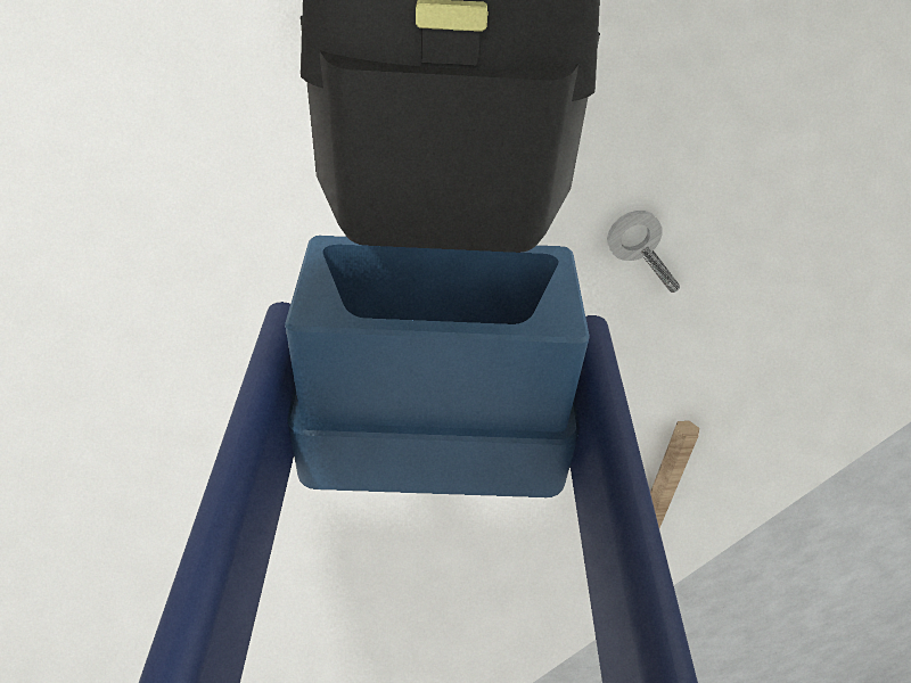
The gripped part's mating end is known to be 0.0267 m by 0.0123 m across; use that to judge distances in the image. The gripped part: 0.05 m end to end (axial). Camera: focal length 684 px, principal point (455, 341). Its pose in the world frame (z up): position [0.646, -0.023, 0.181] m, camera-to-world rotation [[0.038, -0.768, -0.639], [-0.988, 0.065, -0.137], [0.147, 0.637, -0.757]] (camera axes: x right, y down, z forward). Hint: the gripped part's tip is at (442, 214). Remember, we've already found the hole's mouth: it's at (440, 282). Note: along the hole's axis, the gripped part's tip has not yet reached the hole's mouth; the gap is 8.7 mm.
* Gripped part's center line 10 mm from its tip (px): (446, 120)
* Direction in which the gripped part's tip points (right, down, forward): [-0.05, 0.73, 0.69]
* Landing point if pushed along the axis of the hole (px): (440, 282)
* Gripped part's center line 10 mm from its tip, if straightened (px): (446, 120)

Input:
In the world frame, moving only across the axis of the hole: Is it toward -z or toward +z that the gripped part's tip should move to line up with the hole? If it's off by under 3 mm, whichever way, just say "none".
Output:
none

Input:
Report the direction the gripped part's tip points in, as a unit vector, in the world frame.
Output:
[-1.00, 0.00, -0.06]

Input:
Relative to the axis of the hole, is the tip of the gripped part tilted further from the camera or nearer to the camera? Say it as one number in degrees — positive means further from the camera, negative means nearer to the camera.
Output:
0

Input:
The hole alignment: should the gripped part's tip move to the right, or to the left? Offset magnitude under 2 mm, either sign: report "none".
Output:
none
